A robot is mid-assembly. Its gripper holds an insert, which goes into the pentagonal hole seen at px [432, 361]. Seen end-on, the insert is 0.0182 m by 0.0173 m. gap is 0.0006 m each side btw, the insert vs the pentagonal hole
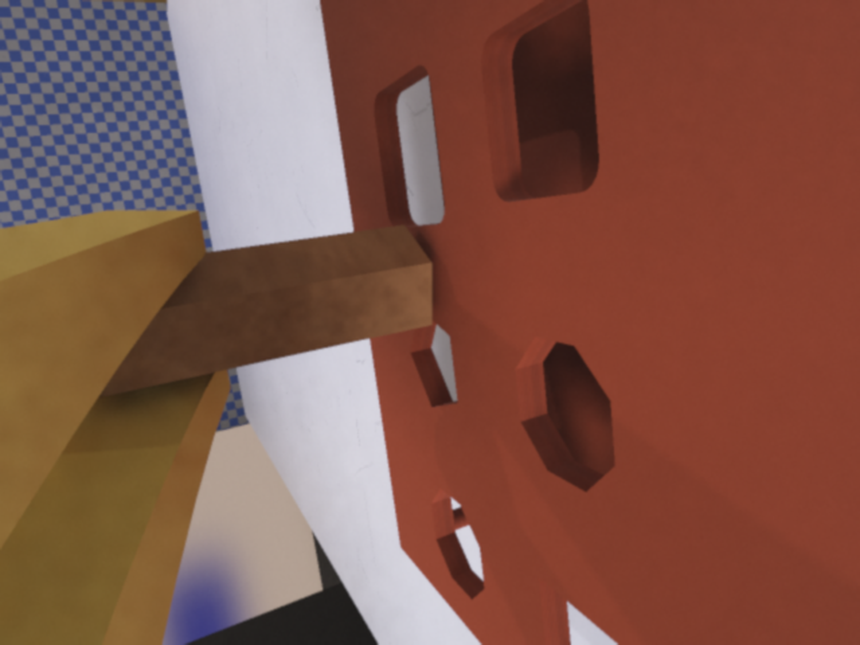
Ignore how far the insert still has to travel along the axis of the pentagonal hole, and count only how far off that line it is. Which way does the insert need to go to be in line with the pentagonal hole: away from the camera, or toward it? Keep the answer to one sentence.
It needs to go away from the camera.

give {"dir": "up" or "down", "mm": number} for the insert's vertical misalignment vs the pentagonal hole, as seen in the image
{"dir": "up", "mm": 15.4}

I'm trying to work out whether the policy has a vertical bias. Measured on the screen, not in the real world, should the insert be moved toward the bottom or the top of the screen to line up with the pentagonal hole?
Bottom

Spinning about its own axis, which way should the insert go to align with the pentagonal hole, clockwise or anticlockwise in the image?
It should go anticlockwise.

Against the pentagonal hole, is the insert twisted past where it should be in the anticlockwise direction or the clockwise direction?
clockwise

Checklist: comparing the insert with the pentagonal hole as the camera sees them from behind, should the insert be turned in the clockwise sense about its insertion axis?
No
